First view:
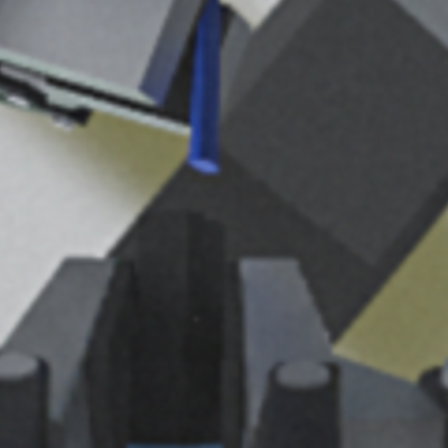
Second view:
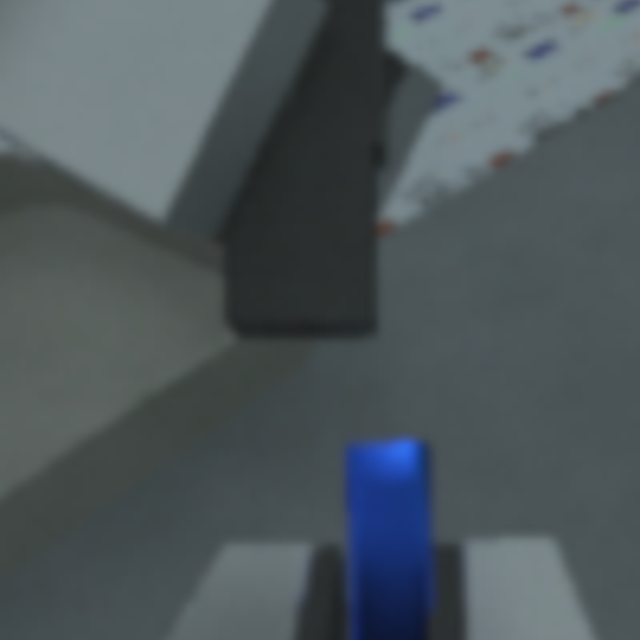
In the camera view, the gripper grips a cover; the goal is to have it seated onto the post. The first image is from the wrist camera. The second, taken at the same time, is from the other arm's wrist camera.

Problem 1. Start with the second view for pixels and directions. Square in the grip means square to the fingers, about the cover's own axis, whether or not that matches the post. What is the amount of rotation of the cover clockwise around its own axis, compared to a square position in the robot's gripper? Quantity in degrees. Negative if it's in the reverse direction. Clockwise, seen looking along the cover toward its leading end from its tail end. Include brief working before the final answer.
Across its leading end, its midline runs from [230, 333] to [377, 330]
Square in the fingers, that would run from [240, 337] to [370, 326]
So it's rolled about 24° anticlockwise
Answer: -24
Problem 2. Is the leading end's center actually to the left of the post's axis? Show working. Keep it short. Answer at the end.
Leading end at [303, 332], post at [387, 444]
Gap along the axis ≈ 9.3 mm
Pushed straight on, it lands at [305, 446]
Its miss has a component of 82.3 px to the left
Scale that way ≈ 12.47 px/mm
Offset = 82.3 / 12.47 = 6.6 mm
Answer: Yes
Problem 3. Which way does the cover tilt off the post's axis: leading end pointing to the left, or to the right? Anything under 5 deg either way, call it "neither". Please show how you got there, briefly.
Leading end at [303, 332]
10 mm back along its center line: [302, 211]
If it were straight, that would be at [302, 211]
The difference has a component of 0.0 px to the left
At about 12.08 px/mm, that's 0.0 / 12.08 = 0.0 mm
Its tail end leans asin(0.0 / 10) = 0° that way
Answer: neither
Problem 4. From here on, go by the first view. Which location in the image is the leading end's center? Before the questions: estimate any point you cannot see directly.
[182, 218]
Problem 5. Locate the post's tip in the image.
[204, 165]
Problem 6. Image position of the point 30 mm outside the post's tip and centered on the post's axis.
[202, 371]
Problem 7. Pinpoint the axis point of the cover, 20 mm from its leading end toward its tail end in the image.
[180, 364]
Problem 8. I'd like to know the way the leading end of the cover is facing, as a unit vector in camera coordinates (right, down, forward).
[-0.01, -0.90, 0.44]
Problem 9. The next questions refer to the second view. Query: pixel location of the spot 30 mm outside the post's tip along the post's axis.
[381, 86]
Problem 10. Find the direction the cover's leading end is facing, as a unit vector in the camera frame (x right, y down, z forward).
[0.05, 0.96, -0.28]
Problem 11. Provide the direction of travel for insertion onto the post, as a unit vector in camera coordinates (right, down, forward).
[0.05, 0.96, -0.28]
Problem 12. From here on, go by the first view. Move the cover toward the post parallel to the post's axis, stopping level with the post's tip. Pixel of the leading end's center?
[183, 154]
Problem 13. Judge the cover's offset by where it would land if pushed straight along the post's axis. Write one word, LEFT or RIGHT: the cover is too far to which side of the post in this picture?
LEFT
